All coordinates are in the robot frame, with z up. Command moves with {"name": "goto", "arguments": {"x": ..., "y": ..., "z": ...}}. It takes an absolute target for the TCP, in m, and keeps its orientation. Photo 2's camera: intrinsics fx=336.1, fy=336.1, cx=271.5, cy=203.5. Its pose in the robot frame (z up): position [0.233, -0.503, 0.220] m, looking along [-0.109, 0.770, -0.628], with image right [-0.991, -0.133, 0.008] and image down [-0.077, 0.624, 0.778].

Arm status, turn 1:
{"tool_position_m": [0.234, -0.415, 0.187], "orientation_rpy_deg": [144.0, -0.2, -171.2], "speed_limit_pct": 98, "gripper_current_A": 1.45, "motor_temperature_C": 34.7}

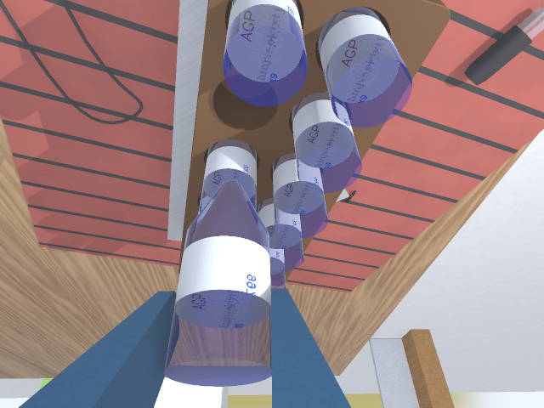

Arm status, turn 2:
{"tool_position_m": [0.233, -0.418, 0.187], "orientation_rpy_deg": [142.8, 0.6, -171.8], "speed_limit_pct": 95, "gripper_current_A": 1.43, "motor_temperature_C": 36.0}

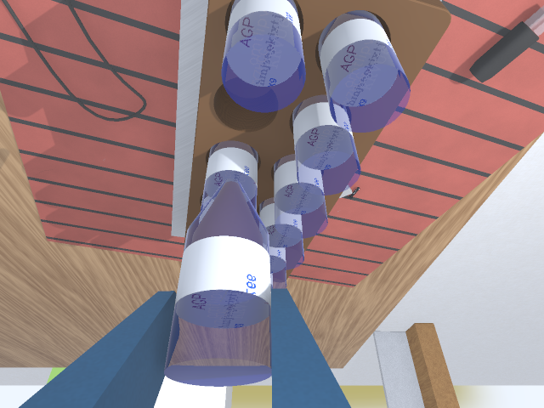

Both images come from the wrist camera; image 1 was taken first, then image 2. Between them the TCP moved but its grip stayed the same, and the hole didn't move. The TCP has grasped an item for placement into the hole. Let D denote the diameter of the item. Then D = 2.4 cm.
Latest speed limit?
95%
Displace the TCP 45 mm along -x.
{"name": "goto", "arguments": {"x": 0.188, "y": -0.418, "z": 0.187}}
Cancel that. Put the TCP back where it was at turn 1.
{"name": "goto", "arguments": {"x": 0.234, "y": -0.415, "z": 0.187}}
